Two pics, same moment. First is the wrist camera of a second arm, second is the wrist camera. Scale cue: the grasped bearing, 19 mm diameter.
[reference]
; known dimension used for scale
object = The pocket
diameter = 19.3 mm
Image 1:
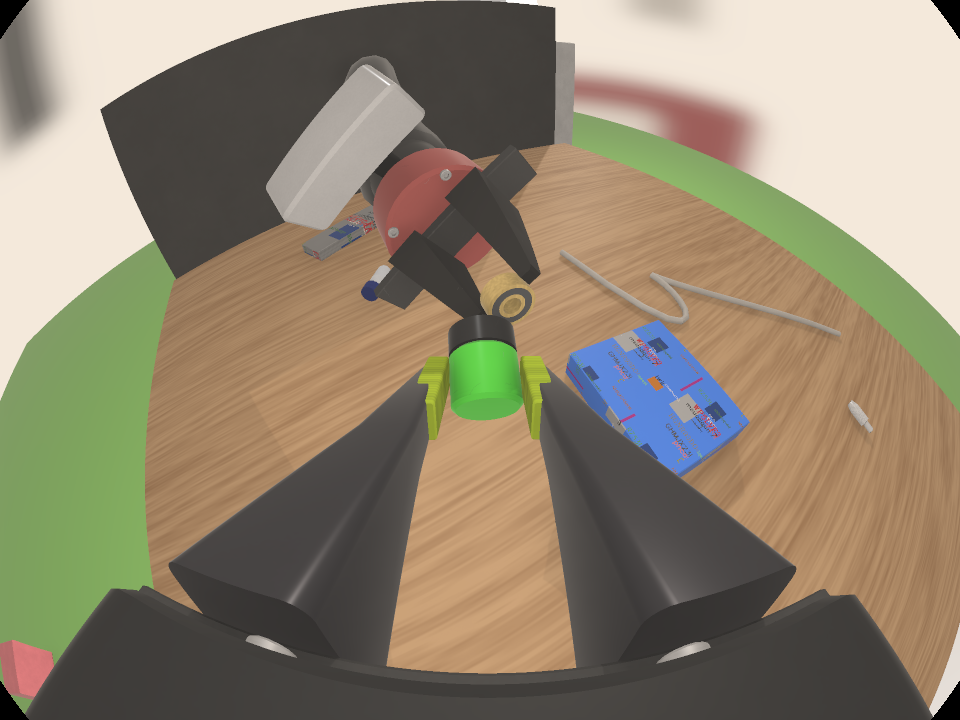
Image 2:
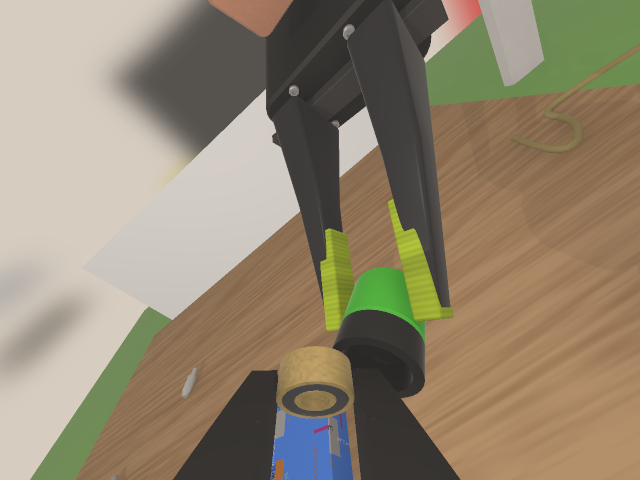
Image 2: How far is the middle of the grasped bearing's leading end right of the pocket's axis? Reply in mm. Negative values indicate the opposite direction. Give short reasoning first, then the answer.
Leading end at (315, 367), pocket at (374, 369)
Gap along the axis ≈ 5.2 mm
Pushed straight in, it lands at (321, 350)
Its miss has a component of 56.0 px left
Scale that way ≈ 3.73 px/mm
Offset = 56.0 / 3.73 = 15.0 mm
Answer: -15.0

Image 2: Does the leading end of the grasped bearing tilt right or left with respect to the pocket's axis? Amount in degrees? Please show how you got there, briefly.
Leading end at (315, 367)
10 mm back along its center line: (315, 409)
If it were straight, that would be at (299, 406)
The difference has a component of 16.0 px right
At about 4.31 px/mm, that's 16.0 / 4.31 = 3.7 mm
Its back end leans asin(3.7 / 10) = 22° that way, so its leading end points left
Answer: Left, 22 degrees

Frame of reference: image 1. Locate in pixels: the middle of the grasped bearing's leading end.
(512, 306)

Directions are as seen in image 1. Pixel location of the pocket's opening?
(481, 333)

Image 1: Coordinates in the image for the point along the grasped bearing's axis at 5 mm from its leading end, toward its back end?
(506, 298)

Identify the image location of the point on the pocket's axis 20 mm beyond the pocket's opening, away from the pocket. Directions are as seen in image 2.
(357, 461)

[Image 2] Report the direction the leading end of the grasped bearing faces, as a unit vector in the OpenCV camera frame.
[-0.02, -0.53, 0.85]

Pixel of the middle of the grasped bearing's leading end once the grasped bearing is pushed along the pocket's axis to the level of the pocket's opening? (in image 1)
(514, 317)
